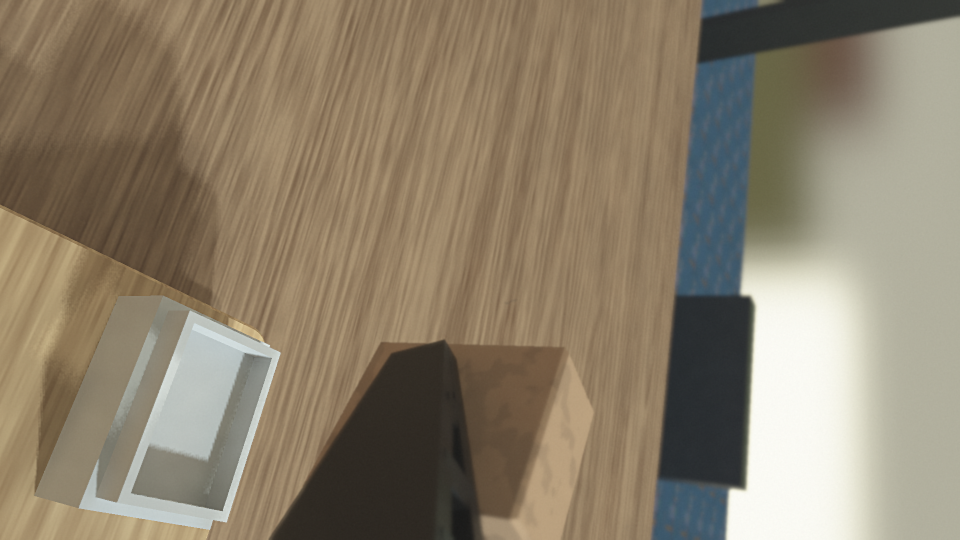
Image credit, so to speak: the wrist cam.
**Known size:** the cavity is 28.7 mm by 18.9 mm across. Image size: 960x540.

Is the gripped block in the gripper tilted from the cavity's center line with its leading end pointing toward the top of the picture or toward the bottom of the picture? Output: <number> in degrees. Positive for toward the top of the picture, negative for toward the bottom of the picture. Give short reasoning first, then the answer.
Leading end at (363,436)
20 mm back along its center line: (488,450)
If it were straight, that would be at (484,452)
The difference has a component of 2.5 px toward the top of the picture
At about 8.1 px/mm, that's 2.5 / 8.1 = 0.3 mm
Its rear end leans asin(0.3 / 20) = 1° that way, so its leading end points toward the bottom of the picture
=> -1
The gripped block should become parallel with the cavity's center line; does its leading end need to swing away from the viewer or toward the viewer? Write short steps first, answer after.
If it were straight, the gripped block would be seen about 50° from end-on
It's seen about 53° from end-on
Its rear end leans 53 - 50 = 3° away from the viewer, so its leading end points toward the viewer
=> away
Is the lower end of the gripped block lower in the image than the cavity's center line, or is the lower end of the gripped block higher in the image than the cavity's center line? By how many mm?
higher, 0.3 mm
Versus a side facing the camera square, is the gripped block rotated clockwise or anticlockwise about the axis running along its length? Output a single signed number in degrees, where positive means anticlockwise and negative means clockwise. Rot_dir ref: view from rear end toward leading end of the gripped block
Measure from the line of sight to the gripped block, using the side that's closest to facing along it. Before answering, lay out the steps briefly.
Across its leading end, its midline runs from (327,509) to (395,374)
Square to the camera, that would run from (352,519) to (375,358)
So it's rolled about 30° clockwise
=> -30
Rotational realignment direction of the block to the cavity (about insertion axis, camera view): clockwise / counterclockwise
counterclockwise
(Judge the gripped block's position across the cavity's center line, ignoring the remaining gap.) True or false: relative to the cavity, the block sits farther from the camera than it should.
False
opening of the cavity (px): (208,418)
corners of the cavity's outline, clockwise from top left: (194,323), (272,357), (222,511), (130,493)
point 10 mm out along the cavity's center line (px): (247,423)
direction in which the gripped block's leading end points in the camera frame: [-0.88, 0.03, 0.47]
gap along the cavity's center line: 39.1 mm
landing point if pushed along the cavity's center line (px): (189,414)
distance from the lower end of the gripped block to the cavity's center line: 4.0 mm
